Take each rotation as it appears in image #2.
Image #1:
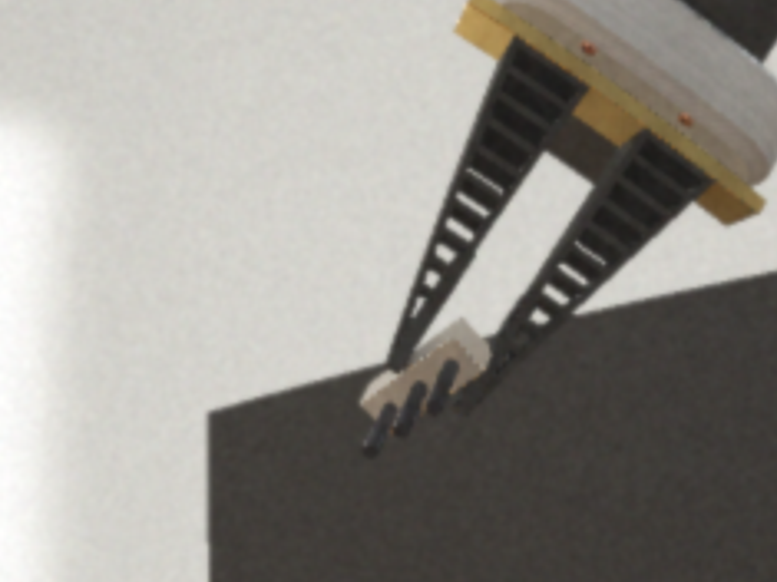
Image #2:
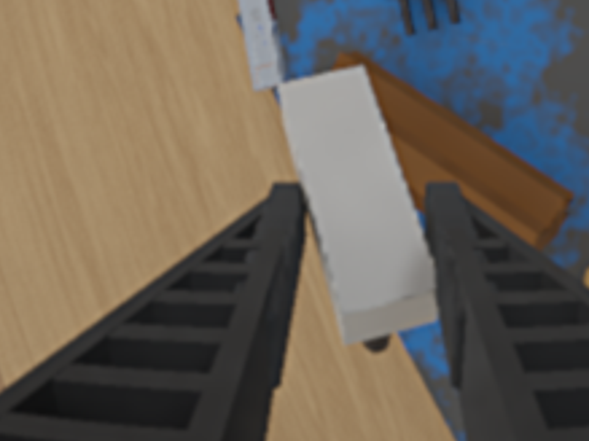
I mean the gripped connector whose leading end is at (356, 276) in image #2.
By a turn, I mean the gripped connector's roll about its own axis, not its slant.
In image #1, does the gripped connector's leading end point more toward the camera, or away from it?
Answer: Toward
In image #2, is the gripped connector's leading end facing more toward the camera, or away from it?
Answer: Away
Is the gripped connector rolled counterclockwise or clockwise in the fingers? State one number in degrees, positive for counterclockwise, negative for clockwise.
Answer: 15
